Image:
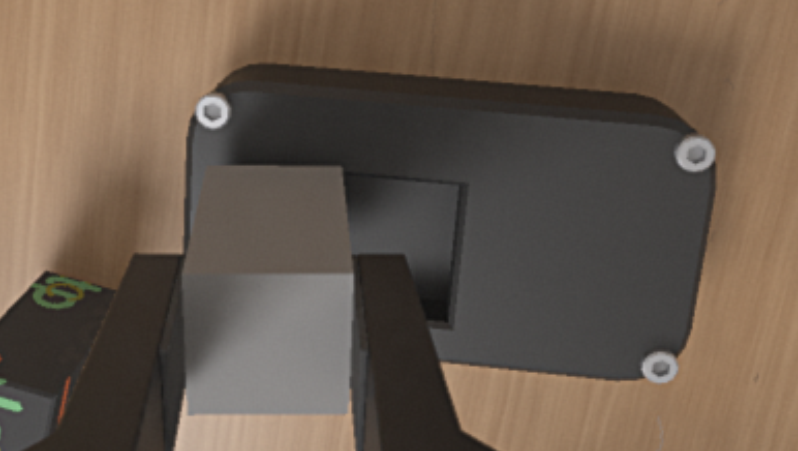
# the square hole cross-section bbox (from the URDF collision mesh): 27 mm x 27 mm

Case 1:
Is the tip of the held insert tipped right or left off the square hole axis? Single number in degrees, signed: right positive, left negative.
-8.8
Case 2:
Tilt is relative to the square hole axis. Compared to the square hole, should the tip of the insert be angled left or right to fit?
Right.
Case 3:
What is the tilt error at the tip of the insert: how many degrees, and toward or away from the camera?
4.7° toward the camera
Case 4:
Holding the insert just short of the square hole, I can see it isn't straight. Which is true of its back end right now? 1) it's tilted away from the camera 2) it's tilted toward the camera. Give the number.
1
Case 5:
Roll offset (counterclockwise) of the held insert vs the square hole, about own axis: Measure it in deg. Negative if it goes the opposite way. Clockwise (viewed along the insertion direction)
2.1
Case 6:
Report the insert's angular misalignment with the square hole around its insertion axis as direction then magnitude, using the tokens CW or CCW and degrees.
CCW 2.1
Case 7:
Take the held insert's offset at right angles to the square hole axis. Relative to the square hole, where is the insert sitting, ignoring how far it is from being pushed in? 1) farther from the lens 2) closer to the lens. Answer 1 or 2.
2
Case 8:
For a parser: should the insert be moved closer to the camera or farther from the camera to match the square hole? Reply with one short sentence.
It should be moved farther from the camera.
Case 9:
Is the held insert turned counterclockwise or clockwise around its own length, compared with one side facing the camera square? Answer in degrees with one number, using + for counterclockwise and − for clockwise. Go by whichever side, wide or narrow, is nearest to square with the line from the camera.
2.4
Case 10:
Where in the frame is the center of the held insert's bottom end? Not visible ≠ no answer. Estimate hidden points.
(274, 225)
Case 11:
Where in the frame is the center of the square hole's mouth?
(381, 250)
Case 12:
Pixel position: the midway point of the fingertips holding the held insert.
(269, 303)
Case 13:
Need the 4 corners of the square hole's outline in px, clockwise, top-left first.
(312, 173), (462, 187), (448, 325), (304, 310)
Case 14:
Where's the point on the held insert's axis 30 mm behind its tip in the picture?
(269, 323)
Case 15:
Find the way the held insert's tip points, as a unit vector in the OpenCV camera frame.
[-0.04, -0.34, 0.94]
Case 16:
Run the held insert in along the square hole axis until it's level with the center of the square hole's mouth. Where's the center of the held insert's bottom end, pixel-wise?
(276, 219)
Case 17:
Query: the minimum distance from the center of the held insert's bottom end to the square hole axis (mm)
20.0 mm
